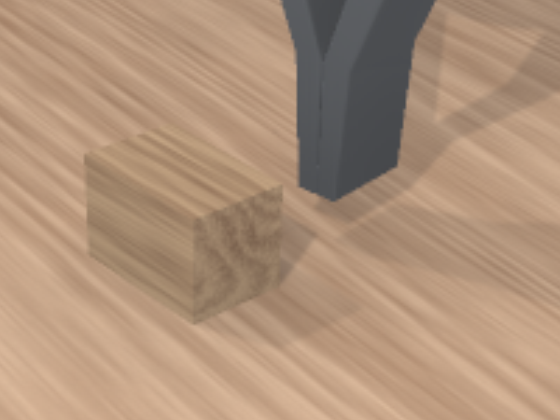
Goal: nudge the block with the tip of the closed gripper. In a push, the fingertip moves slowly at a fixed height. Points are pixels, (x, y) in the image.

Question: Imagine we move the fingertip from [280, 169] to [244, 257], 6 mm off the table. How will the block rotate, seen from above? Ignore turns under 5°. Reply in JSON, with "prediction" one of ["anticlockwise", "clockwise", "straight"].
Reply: {"prediction": "clockwise"}
